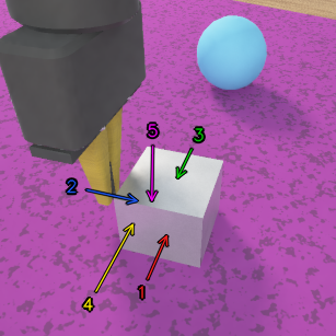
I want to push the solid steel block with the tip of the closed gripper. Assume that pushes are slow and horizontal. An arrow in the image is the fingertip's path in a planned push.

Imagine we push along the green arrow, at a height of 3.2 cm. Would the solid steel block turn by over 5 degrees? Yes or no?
No
